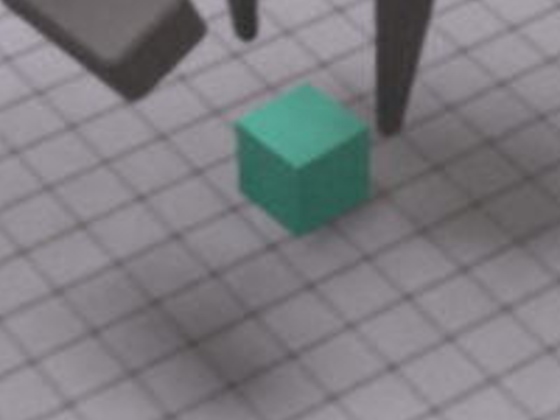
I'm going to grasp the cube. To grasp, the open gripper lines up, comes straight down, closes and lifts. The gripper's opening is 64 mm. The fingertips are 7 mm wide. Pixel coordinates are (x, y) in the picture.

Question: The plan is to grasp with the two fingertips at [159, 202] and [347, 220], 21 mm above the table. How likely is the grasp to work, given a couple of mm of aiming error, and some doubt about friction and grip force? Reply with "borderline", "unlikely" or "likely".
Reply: unlikely
